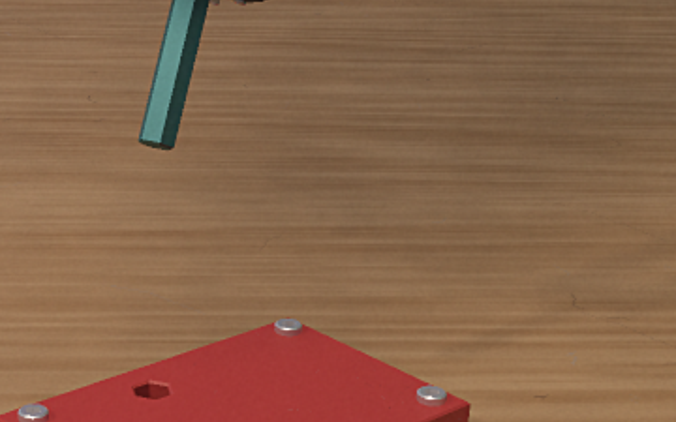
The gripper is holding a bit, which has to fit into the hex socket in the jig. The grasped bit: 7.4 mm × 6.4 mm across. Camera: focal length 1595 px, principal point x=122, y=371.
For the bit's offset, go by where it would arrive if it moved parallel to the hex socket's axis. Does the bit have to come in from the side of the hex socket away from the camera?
Yes

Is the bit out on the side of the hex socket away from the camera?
Yes

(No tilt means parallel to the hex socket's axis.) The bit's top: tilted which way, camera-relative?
Away from the camera.

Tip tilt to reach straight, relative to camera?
25° away from the camera.

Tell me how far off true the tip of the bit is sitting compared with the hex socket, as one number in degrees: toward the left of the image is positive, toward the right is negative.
12°

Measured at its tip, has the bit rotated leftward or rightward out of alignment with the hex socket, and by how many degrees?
Leftward, 12°
